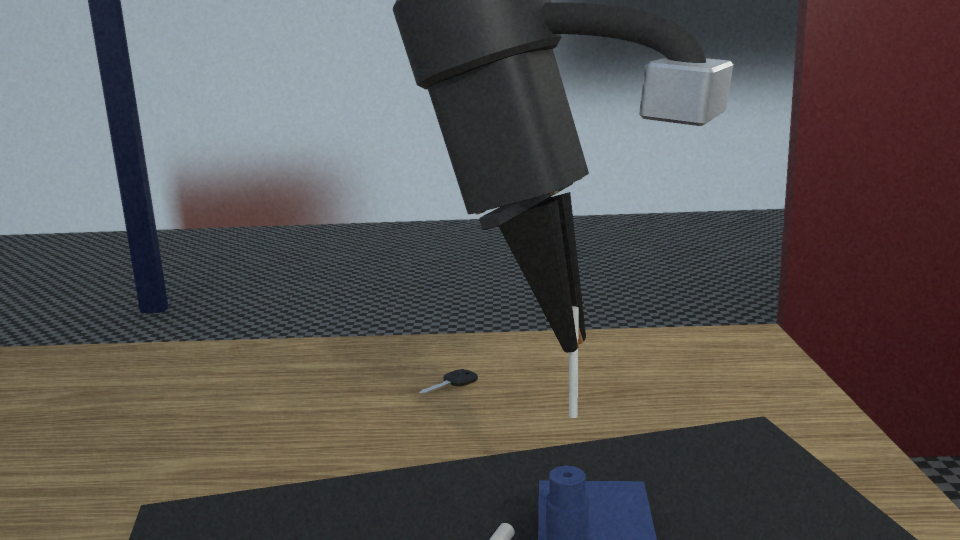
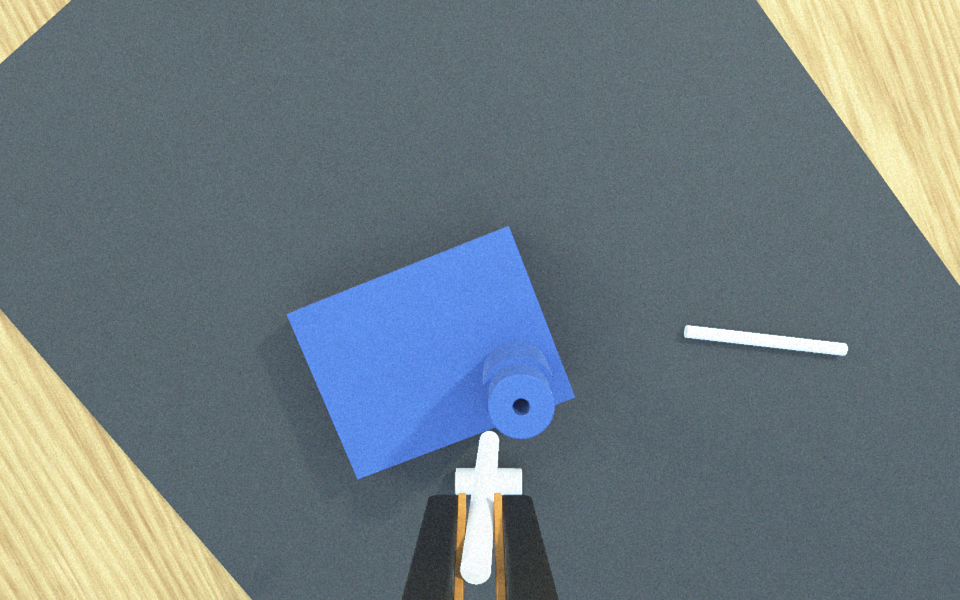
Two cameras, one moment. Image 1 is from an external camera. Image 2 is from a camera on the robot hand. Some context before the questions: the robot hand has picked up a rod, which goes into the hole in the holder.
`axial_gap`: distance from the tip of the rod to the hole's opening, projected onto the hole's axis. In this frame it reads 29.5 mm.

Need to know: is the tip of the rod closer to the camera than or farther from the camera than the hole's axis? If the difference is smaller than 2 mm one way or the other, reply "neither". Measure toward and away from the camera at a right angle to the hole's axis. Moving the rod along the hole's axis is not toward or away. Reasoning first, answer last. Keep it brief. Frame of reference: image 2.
Image 2: tip at (489, 440), hole at (521, 407)
Image 1: tip at (573, 416), hole at (567, 474)
Let g be the gap along the axis, d the offset away from image 2's camera, and s the offset to the right in image 2
s ≈ -8.9 mm
In image 2 it looks 6.7 mm out along the axis: 0.28 g + 0.96 d + 0.08 s = 6.7
In image 1 it looks 29.6 mm out along the axis: 0.86 g + 0.14 d - 0.49 s = 29.6
Solving: g = 29.5 mm, d = -0.9 mm
Answer: neither
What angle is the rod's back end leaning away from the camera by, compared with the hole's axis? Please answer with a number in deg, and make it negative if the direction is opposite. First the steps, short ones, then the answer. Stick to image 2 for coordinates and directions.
If it were straight, the rod would be seen about 19° from end-on
It's seen about 19° from end-on
Its back end leans 19 - 19 = 0°
Answer: 0
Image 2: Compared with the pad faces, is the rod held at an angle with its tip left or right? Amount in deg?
Right, 3°
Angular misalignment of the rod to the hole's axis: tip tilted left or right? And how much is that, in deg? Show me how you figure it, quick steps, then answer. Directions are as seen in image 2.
Tip at (489, 440)
50 mm back along its center line: (478, 539)
If it were straight, that would be at (487, 540)
The difference has a component of 8.6 px left
At about 6.07 px/mm, that's 8.6 / 6.07 = 1.4 mm
Its back end leans asin(1.4 / 50) = 2° that way, so its tip points right
Answer: Right, 2°
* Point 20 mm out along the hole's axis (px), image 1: (566, 440)
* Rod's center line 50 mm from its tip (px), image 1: (573, 325)
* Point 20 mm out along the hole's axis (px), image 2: (524, 429)
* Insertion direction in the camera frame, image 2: [0.02, -0.12, 0.99]
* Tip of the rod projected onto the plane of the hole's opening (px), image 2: (489, 406)
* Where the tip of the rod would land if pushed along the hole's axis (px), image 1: (573, 466)
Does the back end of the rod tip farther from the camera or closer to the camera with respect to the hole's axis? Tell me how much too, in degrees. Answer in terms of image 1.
Farther, 1°
